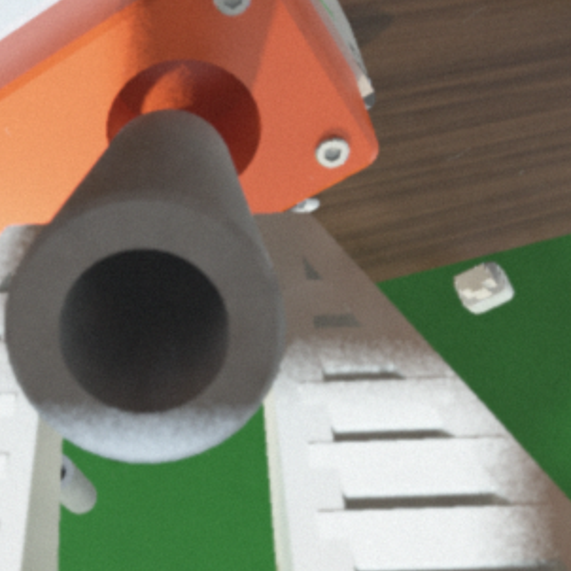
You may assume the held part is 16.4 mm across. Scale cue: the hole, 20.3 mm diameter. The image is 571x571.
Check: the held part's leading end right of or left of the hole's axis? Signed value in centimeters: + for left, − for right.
0.2
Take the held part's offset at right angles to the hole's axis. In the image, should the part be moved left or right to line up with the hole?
Right
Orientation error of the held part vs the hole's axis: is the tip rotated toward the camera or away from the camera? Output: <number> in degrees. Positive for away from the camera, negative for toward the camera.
23
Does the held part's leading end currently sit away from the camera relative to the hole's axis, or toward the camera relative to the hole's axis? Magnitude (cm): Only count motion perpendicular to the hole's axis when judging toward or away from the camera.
0.3 cm away
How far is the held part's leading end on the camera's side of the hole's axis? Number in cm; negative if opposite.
-0.3
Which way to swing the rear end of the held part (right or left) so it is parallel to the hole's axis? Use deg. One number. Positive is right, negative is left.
1
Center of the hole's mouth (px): (183, 131)
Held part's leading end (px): (167, 173)
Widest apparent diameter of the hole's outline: 155 px
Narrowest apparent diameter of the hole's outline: 138 px
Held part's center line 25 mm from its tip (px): (163, 203)
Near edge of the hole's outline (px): (182, 59)
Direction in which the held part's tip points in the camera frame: [0.04, -0.23, 0.97]
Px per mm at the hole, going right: 7.7
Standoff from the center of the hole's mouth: 0.6 cm
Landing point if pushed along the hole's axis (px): (167, 150)
